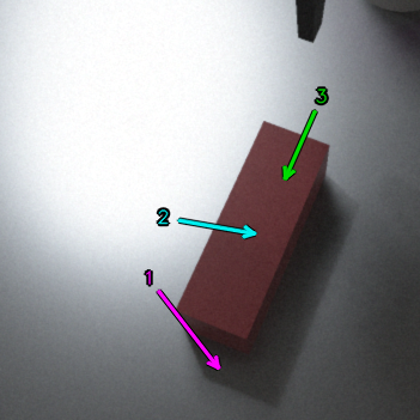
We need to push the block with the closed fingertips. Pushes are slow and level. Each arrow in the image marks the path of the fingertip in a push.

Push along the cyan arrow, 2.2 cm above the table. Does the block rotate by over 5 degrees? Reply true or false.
false
